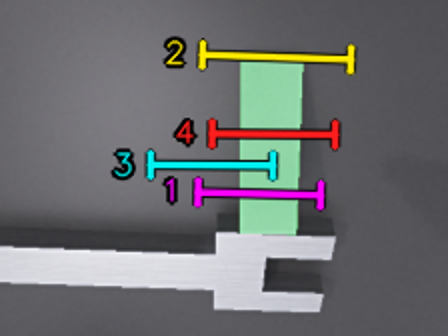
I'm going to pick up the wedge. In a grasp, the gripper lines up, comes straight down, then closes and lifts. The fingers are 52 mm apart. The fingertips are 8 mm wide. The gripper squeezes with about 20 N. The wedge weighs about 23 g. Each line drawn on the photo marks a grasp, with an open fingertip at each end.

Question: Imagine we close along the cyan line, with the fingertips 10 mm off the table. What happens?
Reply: A finger hits the wedge on the way in.
